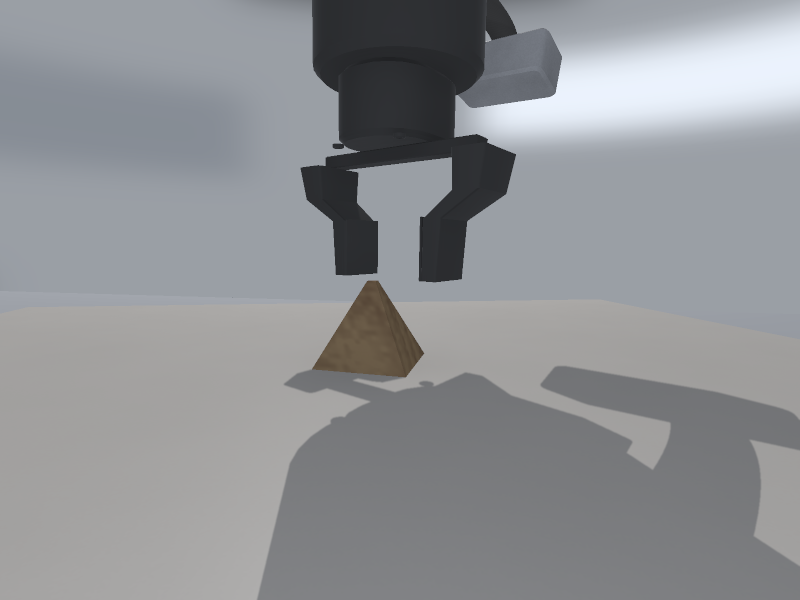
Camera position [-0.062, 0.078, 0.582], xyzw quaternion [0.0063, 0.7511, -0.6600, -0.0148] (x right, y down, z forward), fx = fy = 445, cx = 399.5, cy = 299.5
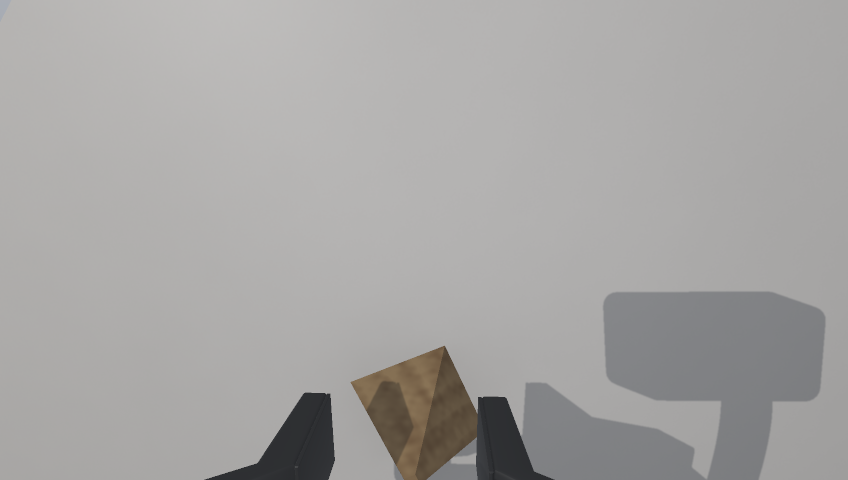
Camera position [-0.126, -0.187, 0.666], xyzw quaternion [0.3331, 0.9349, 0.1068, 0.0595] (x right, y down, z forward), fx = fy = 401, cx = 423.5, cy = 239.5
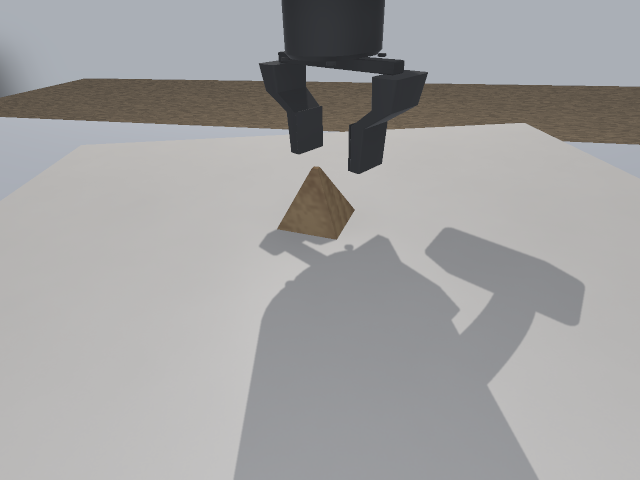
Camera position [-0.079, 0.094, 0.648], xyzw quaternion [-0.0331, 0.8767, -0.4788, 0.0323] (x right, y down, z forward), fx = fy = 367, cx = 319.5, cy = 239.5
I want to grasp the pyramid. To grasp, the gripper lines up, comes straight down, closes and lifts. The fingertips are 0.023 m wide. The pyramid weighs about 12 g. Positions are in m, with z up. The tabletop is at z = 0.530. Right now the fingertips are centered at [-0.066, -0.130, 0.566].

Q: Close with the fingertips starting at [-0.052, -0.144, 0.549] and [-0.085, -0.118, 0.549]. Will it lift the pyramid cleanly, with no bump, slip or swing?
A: No.
